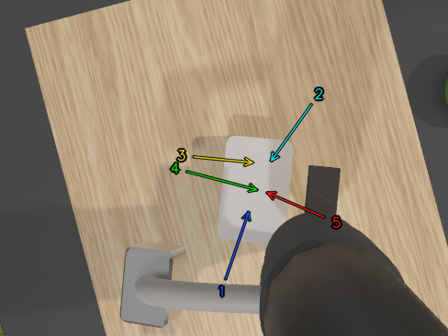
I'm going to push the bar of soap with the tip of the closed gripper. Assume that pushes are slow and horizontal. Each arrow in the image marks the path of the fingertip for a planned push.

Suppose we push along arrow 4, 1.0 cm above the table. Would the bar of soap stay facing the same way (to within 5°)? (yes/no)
yes
